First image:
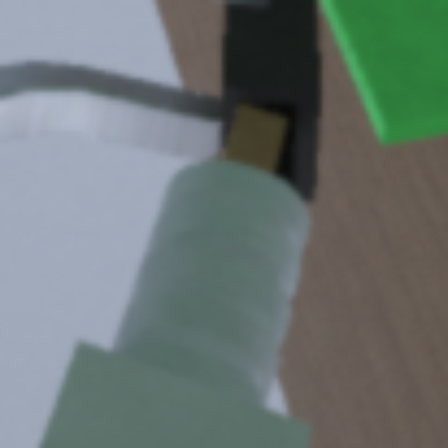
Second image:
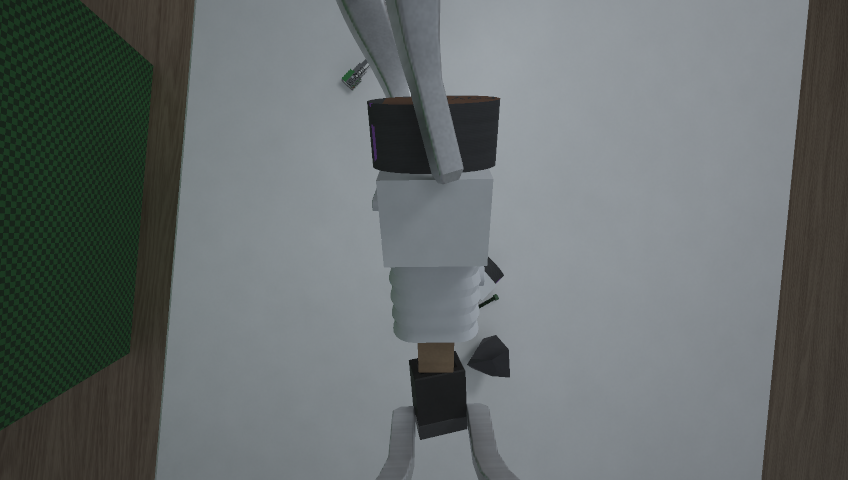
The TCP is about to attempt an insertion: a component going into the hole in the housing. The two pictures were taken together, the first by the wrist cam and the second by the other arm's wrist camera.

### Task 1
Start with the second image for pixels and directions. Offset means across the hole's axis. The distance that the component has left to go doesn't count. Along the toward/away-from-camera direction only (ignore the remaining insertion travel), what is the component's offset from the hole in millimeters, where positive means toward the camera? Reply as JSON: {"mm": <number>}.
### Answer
{"mm": 2.0}
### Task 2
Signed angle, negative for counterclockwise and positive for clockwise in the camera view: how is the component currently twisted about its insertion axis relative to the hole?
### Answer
14°
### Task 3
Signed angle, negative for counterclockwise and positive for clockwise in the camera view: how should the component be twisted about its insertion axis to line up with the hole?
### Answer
-14°
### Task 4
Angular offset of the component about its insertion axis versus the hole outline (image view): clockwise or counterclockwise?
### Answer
clockwise
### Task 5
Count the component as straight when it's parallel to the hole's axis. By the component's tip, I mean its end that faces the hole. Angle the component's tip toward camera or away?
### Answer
toward
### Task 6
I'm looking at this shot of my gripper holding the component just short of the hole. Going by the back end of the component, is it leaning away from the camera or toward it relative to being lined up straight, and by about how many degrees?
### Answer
Toward the camera, 10°
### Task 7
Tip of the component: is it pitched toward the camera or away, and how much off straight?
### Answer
Away, 10°
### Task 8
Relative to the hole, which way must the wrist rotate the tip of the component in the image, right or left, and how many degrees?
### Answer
Right, 2 degrees
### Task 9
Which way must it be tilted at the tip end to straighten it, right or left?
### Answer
right
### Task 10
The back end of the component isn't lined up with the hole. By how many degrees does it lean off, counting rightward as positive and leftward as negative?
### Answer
+2°
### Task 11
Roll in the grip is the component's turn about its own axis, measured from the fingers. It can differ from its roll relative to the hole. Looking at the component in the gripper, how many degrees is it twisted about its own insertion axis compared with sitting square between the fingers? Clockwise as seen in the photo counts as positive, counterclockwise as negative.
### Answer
14°
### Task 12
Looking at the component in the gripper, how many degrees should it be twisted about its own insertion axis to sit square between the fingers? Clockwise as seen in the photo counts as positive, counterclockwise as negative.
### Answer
-14°
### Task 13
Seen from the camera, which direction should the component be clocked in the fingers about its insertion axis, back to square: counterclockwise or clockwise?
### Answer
counterclockwise
